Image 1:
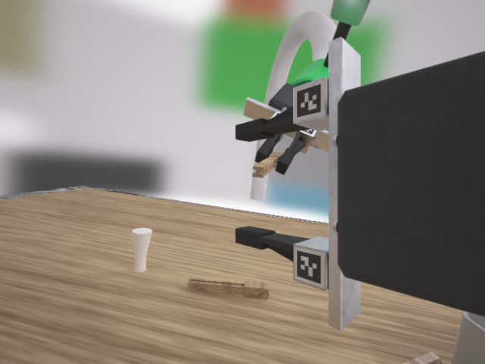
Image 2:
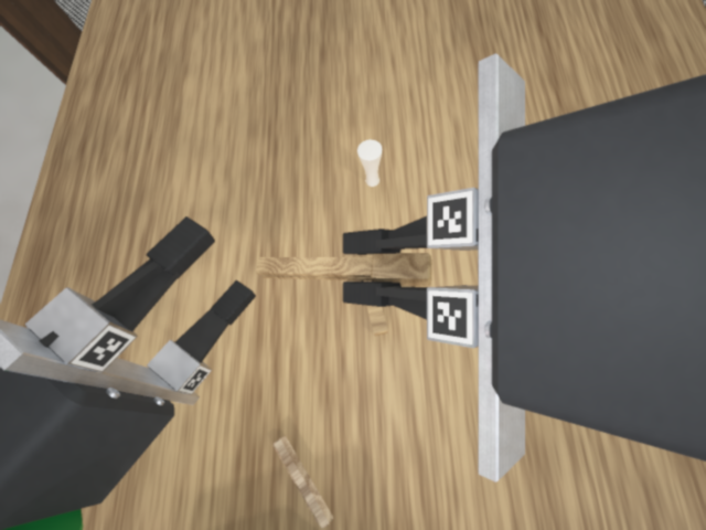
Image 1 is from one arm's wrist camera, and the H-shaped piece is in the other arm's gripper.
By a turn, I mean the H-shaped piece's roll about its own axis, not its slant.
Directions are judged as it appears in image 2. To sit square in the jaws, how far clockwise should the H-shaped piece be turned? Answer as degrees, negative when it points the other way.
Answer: -19
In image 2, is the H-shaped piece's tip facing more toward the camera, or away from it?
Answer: away
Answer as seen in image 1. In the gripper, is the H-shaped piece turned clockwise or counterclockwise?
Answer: counterclockwise
